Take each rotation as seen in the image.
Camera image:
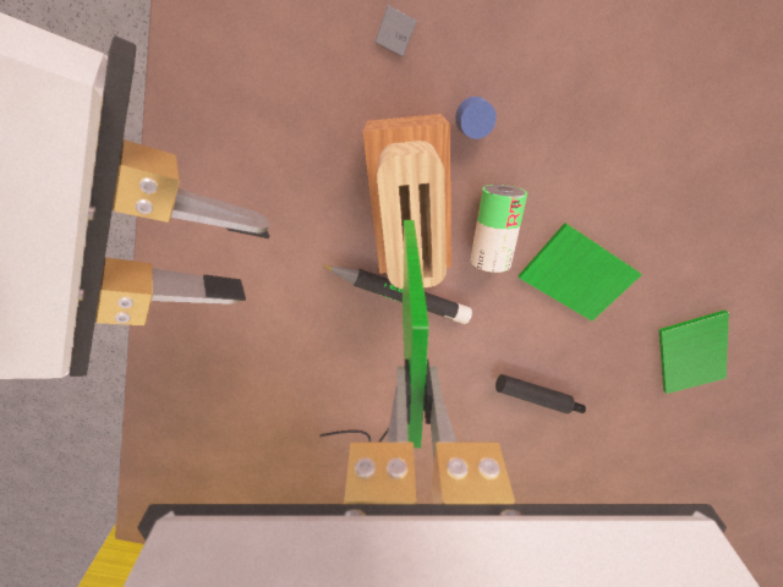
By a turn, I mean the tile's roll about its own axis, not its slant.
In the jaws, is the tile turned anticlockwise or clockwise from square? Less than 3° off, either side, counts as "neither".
neither
